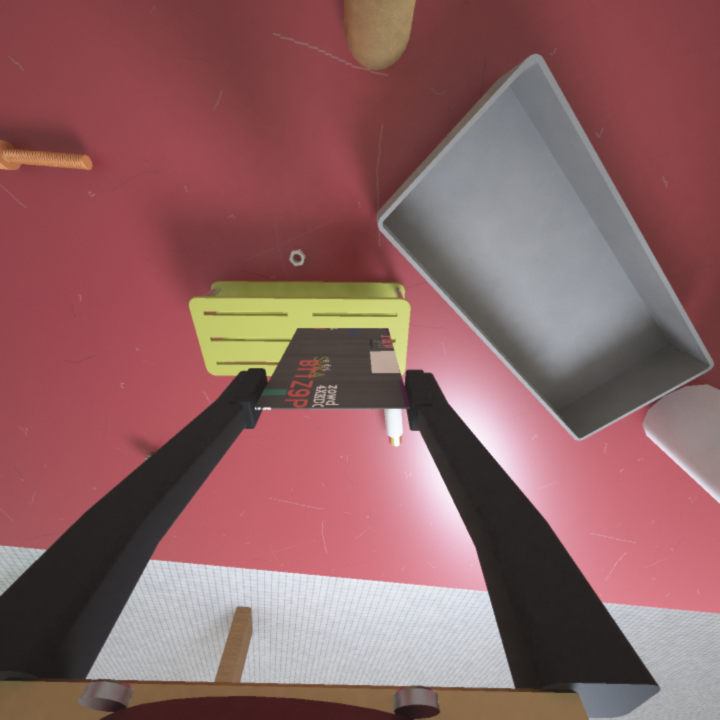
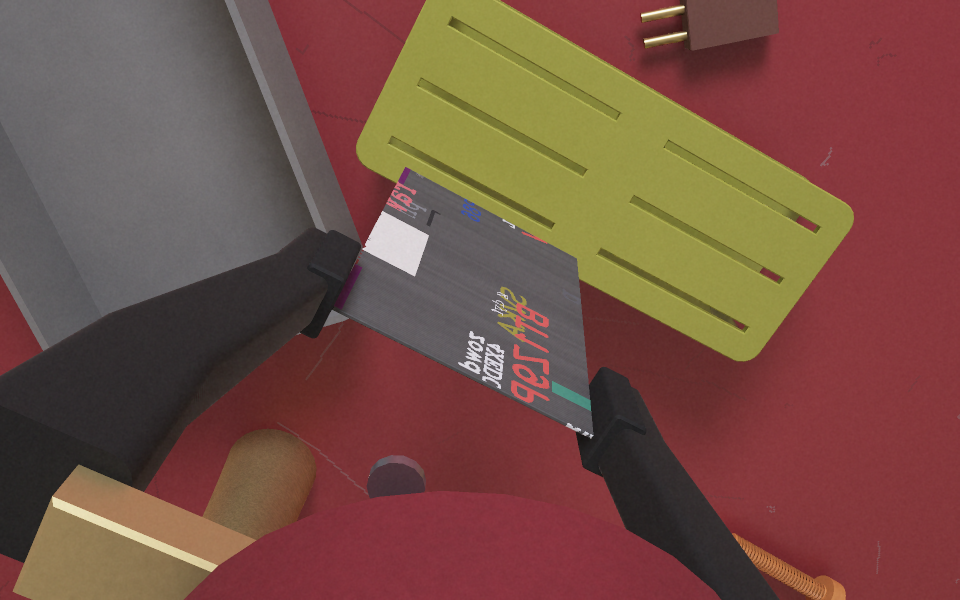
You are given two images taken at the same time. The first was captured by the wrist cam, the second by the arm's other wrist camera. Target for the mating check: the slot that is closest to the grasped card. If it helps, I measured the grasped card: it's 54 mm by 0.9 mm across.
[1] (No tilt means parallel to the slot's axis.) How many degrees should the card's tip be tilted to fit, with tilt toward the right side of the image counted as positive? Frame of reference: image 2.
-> -3.8°
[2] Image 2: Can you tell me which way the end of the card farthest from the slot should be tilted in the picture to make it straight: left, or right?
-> Right
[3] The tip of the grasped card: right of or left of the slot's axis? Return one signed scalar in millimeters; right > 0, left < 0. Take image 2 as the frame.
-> 5.4
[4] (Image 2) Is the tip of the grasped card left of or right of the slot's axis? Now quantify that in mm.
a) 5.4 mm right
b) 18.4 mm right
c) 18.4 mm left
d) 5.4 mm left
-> a
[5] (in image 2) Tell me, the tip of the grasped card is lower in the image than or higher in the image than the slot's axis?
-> lower
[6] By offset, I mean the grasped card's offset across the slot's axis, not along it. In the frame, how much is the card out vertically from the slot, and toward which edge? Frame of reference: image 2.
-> 3.0 mm, toward the bottom edge
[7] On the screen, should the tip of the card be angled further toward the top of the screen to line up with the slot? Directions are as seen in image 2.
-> No
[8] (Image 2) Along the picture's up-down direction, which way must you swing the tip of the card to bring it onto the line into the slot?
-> Downward
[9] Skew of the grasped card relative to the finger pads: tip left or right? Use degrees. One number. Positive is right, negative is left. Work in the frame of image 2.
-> 1.3
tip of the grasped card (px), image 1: (342, 328)
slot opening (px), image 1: (354, 314)
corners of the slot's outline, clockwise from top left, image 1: (312, 312), (396, 313), (396, 316), (312, 315)
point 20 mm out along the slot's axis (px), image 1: (353, 327)
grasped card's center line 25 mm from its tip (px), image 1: (340, 344)
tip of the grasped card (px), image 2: (492, 214)
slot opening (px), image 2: (473, 184)
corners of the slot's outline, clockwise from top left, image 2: (392, 137), (554, 223), (550, 230), (388, 144)
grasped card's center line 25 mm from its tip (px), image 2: (486, 248)
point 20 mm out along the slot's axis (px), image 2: (472, 201)
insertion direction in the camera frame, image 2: [0.00, -0.37, 0.93]
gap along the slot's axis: 22.2 mm
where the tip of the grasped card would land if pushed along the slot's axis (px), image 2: (491, 194)
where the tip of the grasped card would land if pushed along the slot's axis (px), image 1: (345, 314)
